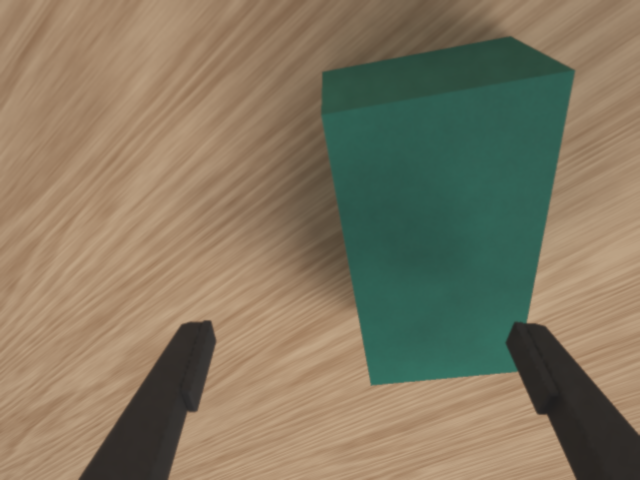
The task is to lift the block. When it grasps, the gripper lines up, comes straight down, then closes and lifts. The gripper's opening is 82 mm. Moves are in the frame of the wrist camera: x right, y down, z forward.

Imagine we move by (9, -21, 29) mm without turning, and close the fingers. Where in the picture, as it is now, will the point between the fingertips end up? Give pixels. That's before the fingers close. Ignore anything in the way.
(377, 251)

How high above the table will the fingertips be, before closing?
23 mm

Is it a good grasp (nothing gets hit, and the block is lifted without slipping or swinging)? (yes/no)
no
